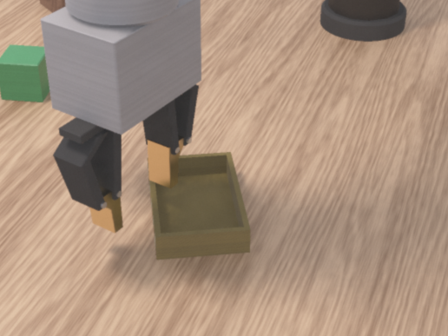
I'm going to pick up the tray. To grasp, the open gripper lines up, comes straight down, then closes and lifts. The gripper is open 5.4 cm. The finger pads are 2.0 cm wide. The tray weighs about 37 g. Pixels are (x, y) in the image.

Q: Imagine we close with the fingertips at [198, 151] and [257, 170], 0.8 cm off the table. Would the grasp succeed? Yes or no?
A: No
